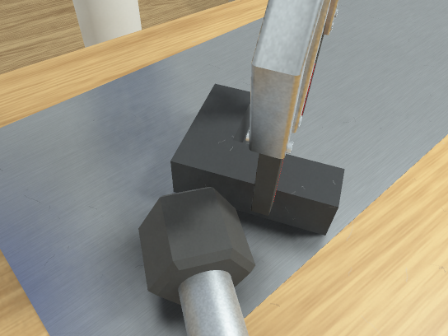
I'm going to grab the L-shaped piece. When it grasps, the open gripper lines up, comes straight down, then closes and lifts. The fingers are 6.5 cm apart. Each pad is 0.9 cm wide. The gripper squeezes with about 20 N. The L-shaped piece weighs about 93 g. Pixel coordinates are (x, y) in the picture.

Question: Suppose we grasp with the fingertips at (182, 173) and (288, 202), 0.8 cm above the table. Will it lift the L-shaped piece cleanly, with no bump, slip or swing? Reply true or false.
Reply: false
